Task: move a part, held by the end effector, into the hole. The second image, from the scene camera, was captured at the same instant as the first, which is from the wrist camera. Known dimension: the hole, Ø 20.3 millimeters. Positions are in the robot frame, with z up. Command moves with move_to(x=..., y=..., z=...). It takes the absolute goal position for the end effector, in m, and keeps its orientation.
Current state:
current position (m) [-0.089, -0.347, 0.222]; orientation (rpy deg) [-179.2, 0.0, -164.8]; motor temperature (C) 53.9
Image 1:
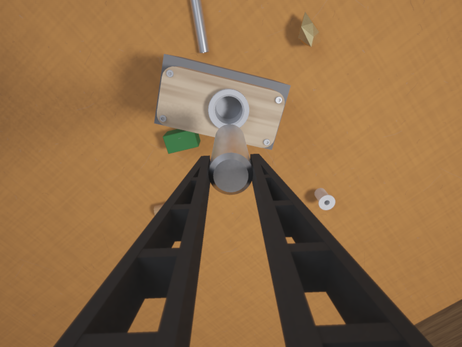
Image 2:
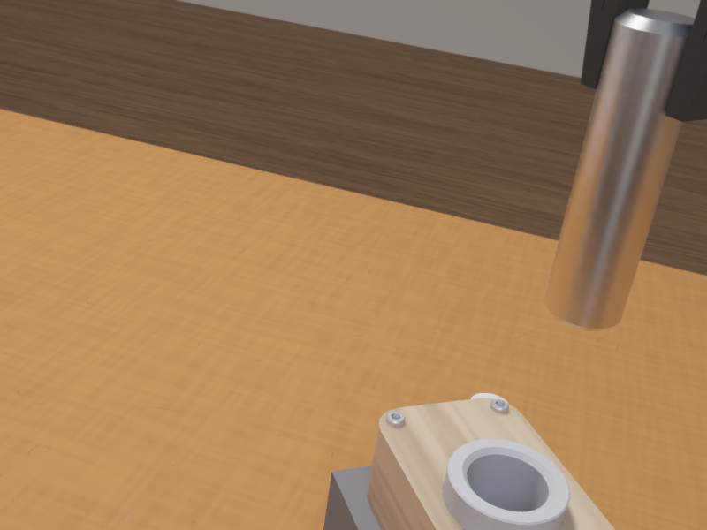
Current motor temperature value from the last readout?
53.9 C
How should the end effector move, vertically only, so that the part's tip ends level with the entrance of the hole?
move_to(x=-0.089, y=-0.347, z=0.178)
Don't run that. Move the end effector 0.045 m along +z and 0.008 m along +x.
move_to(x=-0.081, y=-0.347, z=0.267)
